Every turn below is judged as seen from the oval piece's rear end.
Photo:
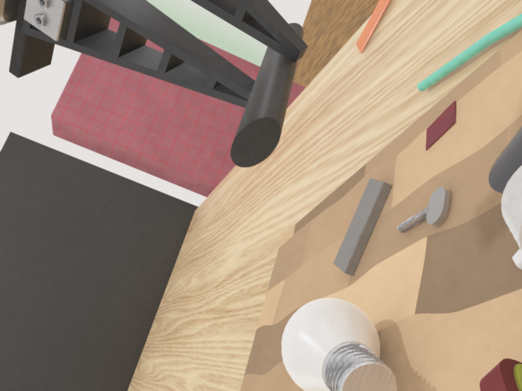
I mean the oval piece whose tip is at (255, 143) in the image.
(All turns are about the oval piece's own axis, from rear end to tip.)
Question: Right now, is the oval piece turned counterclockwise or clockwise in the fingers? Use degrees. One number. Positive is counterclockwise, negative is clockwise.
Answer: 13
